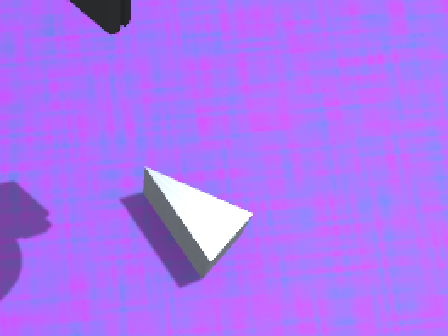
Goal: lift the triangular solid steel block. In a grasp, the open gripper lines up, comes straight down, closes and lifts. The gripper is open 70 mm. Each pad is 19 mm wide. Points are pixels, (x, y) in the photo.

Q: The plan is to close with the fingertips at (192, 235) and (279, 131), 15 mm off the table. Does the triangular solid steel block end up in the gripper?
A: No
